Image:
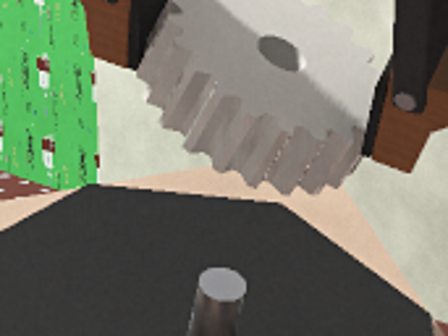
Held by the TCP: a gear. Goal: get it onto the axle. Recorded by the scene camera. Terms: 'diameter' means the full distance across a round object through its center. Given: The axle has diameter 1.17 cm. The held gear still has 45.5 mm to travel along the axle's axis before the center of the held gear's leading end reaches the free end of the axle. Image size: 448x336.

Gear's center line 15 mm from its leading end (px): (277, 60)
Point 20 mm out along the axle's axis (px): (236, 223)
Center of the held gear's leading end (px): (248, 108)

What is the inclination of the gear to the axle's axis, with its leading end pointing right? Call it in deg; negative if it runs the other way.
-16
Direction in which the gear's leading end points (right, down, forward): [-0.39, 0.67, 0.64]

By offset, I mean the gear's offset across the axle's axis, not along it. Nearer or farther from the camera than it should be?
farther
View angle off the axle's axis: 47°
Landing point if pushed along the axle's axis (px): (217, 252)

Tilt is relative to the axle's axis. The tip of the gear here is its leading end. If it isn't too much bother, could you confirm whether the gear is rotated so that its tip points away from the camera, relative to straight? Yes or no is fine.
No
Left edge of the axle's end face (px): (199, 279)
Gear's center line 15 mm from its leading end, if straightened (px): (259, 56)
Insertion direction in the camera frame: [-0.12, 0.71, 0.69]
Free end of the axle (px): (222, 284)

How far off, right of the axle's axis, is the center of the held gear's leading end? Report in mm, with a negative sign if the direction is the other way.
-2.9
